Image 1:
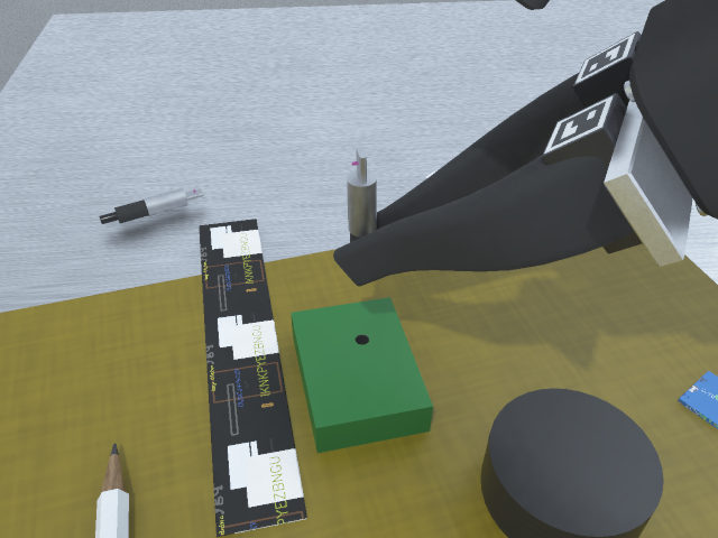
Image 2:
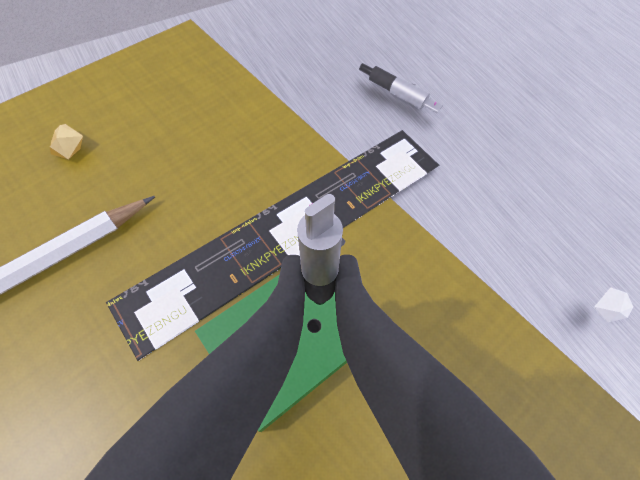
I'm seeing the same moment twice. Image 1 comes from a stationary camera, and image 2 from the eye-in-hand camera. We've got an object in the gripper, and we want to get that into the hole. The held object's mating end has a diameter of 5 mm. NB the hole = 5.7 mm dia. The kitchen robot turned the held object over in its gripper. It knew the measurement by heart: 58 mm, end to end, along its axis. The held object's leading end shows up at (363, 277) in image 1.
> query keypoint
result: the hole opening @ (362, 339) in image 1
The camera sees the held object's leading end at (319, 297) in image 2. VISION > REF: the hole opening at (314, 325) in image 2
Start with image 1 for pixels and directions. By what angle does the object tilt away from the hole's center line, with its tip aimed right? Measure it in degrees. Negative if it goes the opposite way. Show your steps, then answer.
Tip at (363, 277)
50 mm back along its center line: (361, 172)
If it were straight, that would be at (365, 167)
The difference has a component of 3.6 px left
At about 2.95 px/mm, that's 3.6 / 2.95 = 1.2 mm
Its back end leans asin(1.2 / 50) = 1° that way, so its tip points right
Answer: 1
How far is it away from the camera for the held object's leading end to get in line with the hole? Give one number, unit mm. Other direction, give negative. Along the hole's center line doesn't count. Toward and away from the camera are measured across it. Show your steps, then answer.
Image 1: tip at (363, 277), hole at (362, 339)
Image 2: tip at (319, 297), hole at (314, 325)
Let g be the gap along the axis, d the offset away from image 1's camera, and s the offset to the right in image 1
s ≈ 0.0 mm
In image 1 it looks 24.3 mm out along the axis: 0.68 g + 0.73 d = 24.3
In image 2 it looks 0.0 mm across the axis (right is positive): 0.82 d + 0.57 s = 0.0
Solving: g = 35.7 mm, d = 0.0 mm
Answer: 0.0
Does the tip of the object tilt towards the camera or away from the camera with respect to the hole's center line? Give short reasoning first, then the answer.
Tip at (363, 277)
50 mm back along its center line: (361, 172)
If it were straight, that would be at (365, 167)
The difference has a component of 4.8 px towards the camera
At about 1.58 px/mm, that's 4.8 / 1.58 = 3.0 mm
Its back end leans asin(3.0 / 50) = 3° that way, so its tip points away from the camera
Answer: away
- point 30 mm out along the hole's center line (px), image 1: (363, 287)
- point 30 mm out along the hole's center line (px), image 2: (318, 303)
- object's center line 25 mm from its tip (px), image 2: (319, 268)
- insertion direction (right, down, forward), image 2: [-0.07, 0.46, 0.89]
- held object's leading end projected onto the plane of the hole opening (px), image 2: (314, 325)
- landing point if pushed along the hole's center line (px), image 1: (362, 339)
